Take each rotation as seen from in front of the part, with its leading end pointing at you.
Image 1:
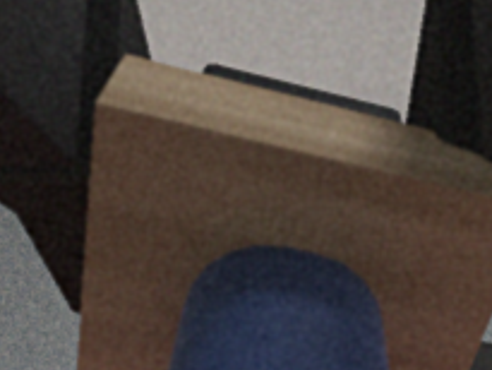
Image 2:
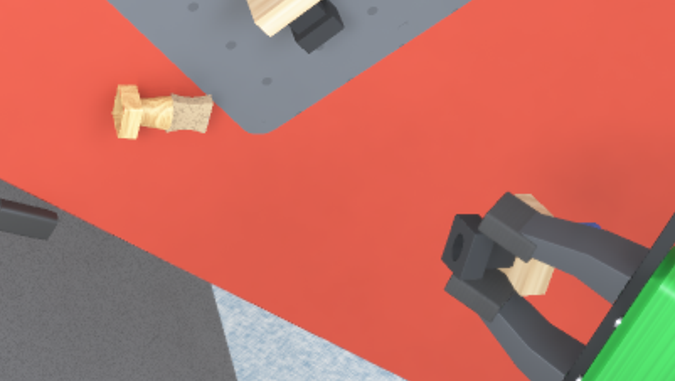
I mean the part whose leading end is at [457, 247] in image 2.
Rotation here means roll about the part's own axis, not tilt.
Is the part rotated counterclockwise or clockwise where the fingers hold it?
Counterclockwise
